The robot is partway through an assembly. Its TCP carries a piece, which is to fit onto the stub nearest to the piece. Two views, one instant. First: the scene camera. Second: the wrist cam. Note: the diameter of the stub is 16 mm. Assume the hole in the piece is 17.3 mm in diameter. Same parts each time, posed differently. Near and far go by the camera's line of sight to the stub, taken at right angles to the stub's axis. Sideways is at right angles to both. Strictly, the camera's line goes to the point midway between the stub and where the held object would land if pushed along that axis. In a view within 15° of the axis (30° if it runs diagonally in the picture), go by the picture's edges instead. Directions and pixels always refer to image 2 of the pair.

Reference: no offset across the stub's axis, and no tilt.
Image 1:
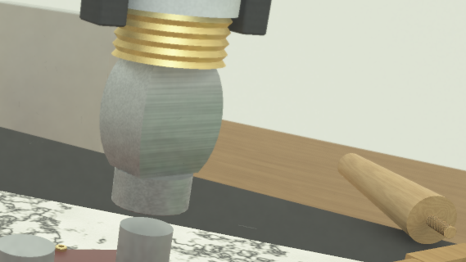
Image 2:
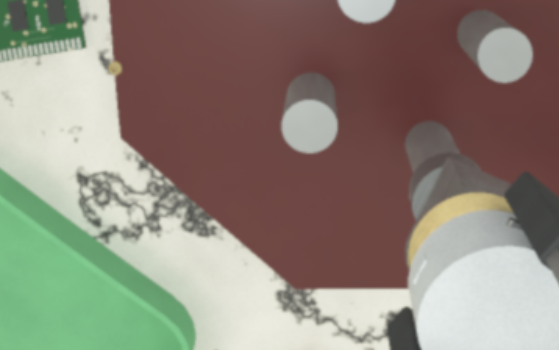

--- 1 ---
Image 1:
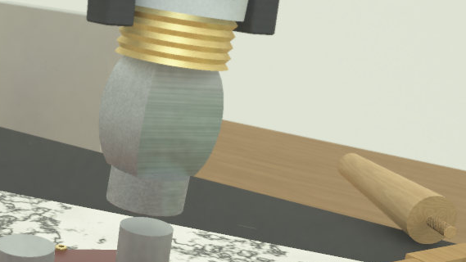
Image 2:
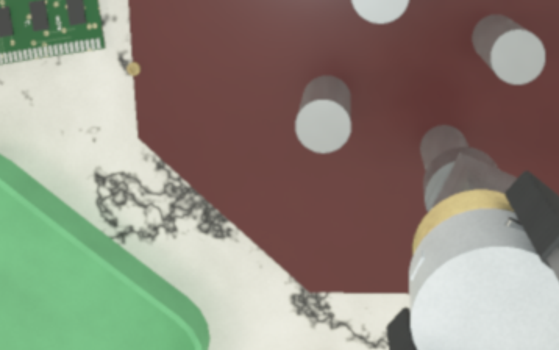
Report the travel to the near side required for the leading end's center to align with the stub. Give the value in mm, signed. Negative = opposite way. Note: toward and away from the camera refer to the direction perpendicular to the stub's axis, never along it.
-1.8
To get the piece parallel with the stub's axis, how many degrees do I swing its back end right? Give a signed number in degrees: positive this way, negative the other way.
3
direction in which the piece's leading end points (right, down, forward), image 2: [0.07, -0.47, 0.88]
